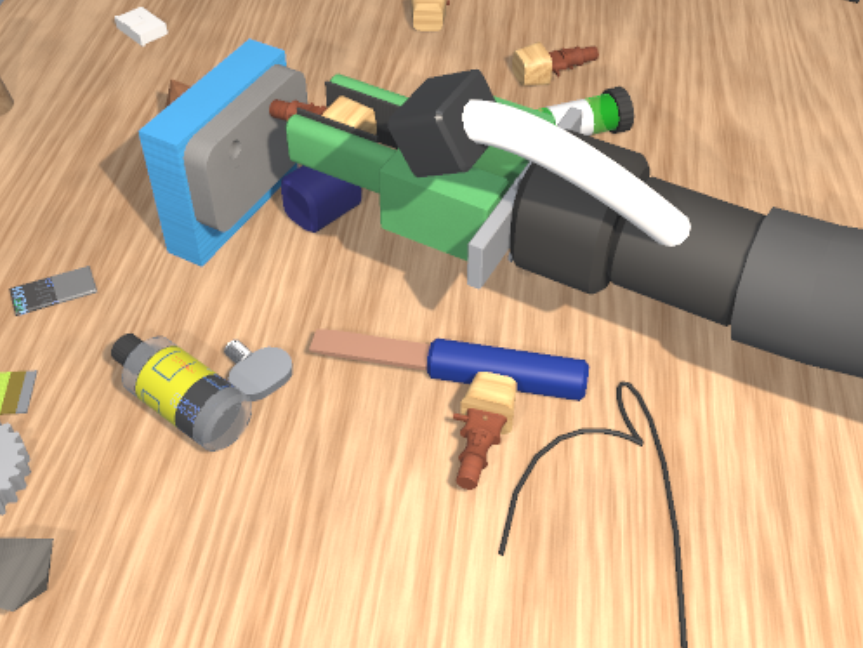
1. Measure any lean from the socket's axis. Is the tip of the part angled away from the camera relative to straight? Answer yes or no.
yes

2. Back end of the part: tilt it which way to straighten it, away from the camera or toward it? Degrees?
Away from the camera, 4°

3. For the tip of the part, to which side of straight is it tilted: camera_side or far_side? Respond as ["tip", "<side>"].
["tip", "far_side"]

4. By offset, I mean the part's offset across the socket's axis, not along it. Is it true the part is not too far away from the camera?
No

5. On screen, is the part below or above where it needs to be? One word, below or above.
above

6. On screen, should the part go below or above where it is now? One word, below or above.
below

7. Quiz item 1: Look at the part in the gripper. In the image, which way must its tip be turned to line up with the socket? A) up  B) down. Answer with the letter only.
A

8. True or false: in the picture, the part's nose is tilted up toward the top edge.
False

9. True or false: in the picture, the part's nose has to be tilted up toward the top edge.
True
